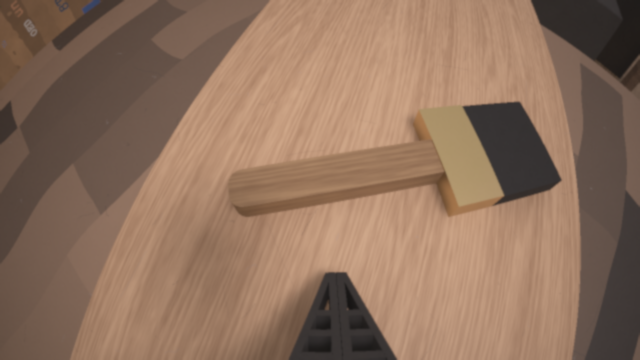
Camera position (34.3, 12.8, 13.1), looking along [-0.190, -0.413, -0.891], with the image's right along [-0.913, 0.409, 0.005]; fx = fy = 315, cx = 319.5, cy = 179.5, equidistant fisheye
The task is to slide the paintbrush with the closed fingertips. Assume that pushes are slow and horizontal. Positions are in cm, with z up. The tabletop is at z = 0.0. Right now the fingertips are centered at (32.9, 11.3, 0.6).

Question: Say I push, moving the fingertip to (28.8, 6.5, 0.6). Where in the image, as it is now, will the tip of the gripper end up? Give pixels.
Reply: (370, 149)

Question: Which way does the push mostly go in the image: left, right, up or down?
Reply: up

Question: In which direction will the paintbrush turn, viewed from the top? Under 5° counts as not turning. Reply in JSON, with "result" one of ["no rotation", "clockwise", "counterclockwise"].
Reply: {"result": "clockwise"}
